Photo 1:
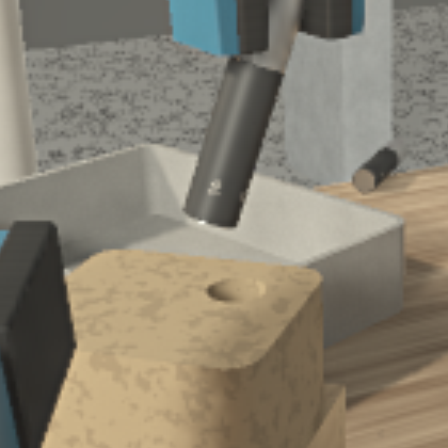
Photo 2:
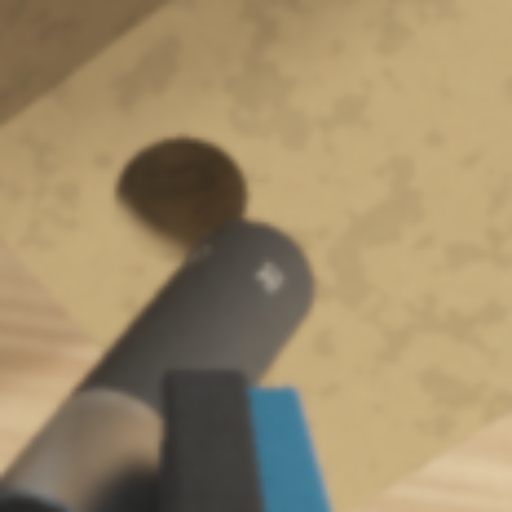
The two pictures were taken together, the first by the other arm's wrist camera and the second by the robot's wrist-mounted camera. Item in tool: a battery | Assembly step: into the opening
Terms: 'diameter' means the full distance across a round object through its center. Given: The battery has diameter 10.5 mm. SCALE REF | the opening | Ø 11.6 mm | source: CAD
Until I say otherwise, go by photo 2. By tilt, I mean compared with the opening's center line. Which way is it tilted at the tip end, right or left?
right

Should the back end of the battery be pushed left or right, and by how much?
Right, 23°

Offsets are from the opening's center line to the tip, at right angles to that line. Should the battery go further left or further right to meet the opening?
left

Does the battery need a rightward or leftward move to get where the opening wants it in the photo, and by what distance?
Leftward, 5.2 mm

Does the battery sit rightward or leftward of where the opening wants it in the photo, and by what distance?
Rightward, 5.2 mm

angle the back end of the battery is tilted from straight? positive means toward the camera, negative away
+4°

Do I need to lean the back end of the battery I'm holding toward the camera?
No.
